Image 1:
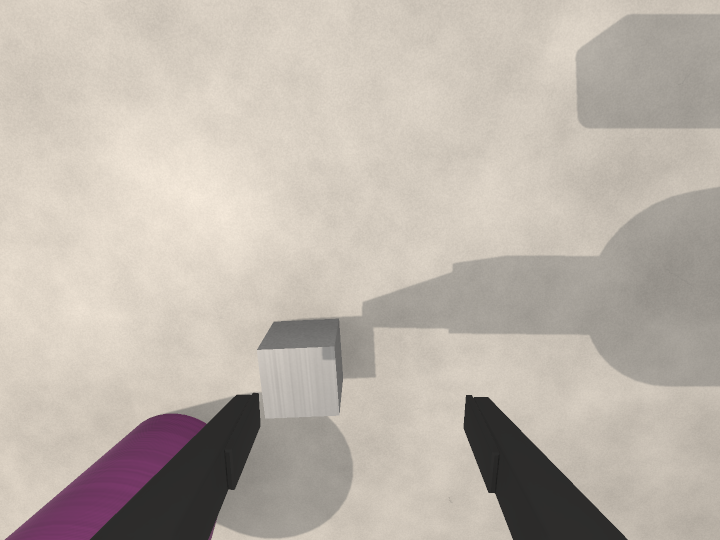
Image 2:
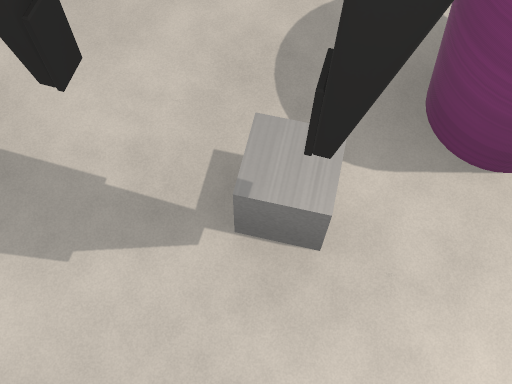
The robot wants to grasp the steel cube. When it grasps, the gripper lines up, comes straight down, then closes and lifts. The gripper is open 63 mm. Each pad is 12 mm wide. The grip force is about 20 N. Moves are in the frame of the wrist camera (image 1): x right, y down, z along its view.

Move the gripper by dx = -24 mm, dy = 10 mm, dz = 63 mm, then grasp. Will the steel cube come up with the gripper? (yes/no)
yes

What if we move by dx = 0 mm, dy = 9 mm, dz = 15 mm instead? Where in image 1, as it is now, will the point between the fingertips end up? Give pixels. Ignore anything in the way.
(361, 420)

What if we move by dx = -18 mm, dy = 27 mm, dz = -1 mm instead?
(303, 497)

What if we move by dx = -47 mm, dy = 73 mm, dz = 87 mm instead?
(272, 491)
